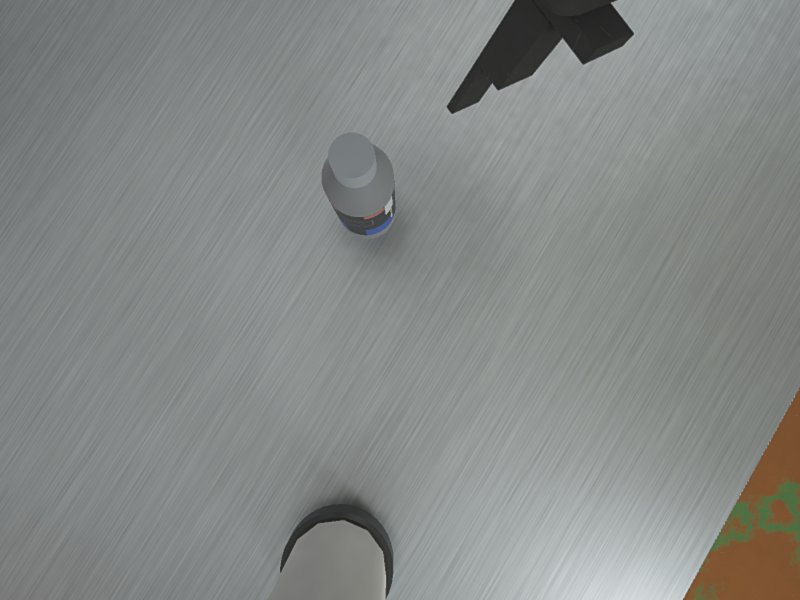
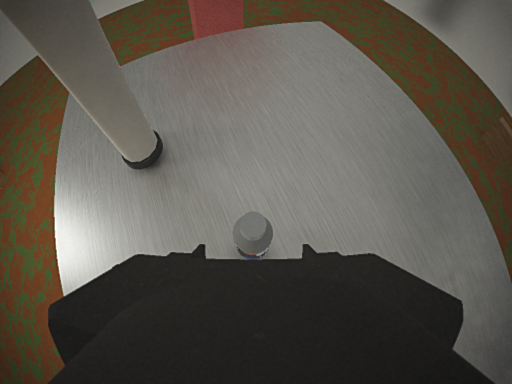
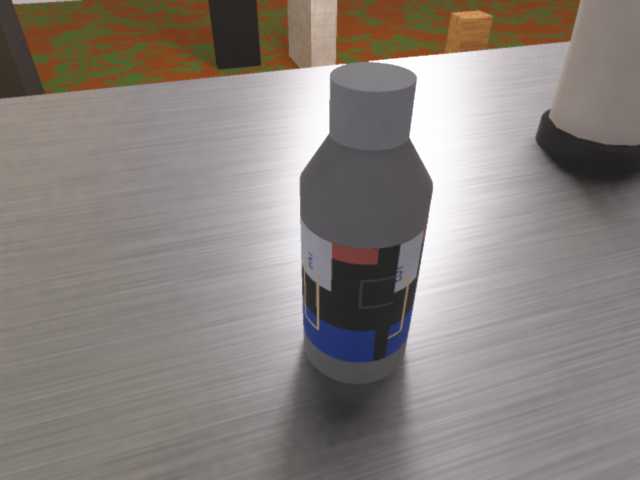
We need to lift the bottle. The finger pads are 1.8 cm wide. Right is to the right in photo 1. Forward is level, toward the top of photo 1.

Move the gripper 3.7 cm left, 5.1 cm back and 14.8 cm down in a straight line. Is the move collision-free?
No
